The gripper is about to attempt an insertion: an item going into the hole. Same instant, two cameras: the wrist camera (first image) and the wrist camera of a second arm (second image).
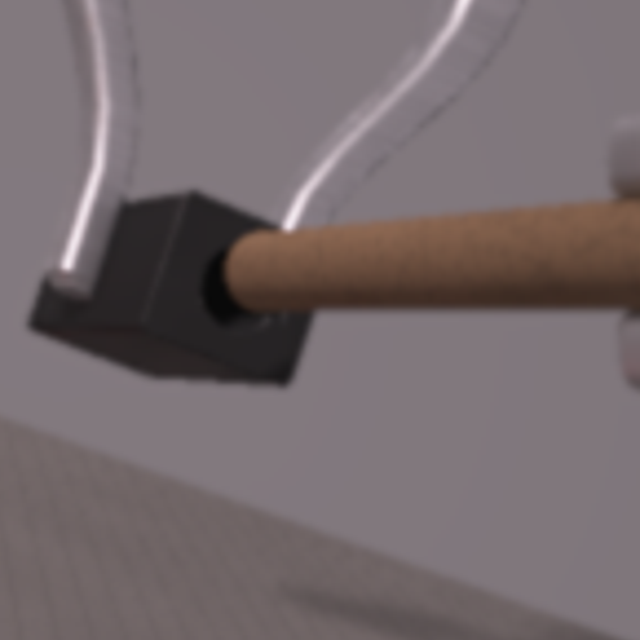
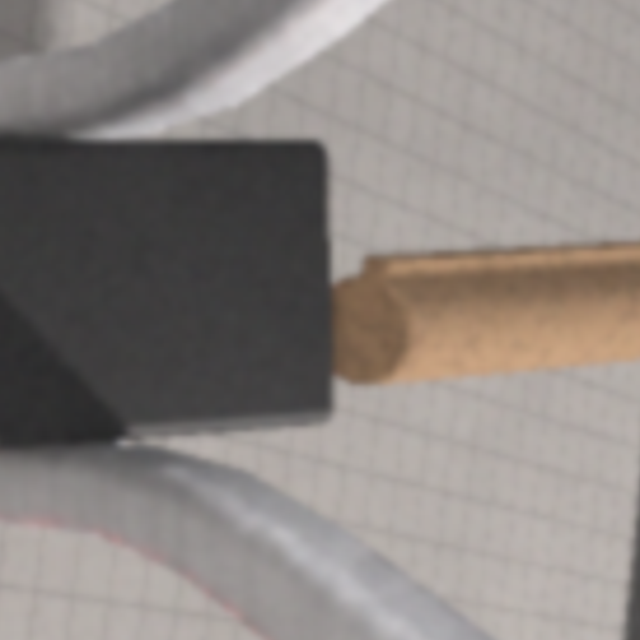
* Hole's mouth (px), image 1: (240, 289)
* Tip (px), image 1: (262, 272)
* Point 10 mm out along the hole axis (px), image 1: (272, 288)
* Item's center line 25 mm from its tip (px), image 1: (358, 267)
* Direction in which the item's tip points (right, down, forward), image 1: [-0.32, 0.01, 0.95]
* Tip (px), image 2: (359, 330)
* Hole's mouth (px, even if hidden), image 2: (230, 284)
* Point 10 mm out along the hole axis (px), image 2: (309, 281)
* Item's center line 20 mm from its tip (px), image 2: (501, 319)
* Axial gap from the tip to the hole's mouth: 16.1 mm
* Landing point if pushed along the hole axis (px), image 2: (234, 337)
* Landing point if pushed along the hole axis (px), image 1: (211, 275)
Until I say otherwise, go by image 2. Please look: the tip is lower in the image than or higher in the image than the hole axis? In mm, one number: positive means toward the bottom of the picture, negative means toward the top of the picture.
+4.8
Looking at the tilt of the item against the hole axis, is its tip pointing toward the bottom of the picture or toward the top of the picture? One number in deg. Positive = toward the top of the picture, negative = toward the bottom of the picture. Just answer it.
-0.9
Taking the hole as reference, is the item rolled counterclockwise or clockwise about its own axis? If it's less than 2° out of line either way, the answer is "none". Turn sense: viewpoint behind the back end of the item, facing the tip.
Counterclockwise
